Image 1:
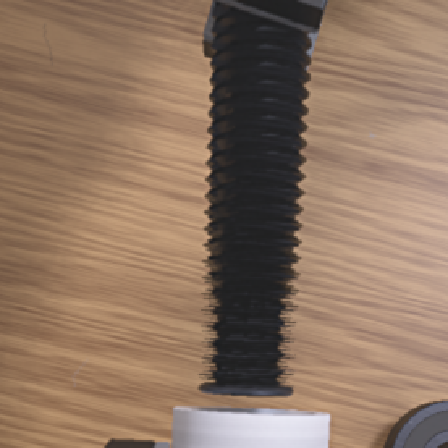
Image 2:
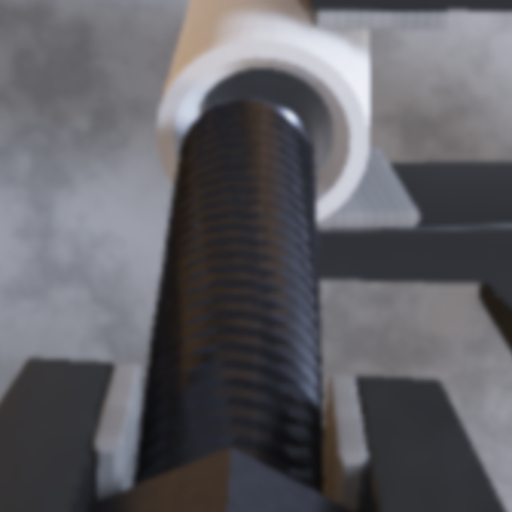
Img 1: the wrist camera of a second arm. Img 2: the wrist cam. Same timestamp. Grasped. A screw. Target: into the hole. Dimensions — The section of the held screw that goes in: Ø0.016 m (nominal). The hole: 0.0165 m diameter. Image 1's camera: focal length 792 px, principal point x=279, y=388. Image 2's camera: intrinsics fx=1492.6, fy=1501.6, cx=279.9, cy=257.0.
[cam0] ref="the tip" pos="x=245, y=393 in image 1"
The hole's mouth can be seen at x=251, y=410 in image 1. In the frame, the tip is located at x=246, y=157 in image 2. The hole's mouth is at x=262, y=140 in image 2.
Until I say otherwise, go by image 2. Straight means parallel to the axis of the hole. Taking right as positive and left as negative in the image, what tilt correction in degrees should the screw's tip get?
2°
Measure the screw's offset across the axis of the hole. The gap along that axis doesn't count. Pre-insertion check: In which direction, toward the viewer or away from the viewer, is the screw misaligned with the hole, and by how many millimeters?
Away from the viewer, 1 mm
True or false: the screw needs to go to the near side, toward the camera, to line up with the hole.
True
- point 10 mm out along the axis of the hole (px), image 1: x=254, y=347
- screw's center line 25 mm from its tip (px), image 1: x=252, y=235
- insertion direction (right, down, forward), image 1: [-0.04, 1.00, 0.01]
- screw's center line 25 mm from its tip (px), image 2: x=240, y=270
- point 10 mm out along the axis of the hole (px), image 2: x=257, y=180
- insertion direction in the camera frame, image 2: [0.05, -0.50, 0.86]
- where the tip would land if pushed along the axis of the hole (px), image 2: x=248, y=147
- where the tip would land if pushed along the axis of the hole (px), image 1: x=245, y=410
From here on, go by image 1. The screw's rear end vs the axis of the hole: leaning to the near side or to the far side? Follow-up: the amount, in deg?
2° to the near side
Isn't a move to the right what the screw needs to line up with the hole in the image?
Yes
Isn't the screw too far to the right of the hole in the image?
No
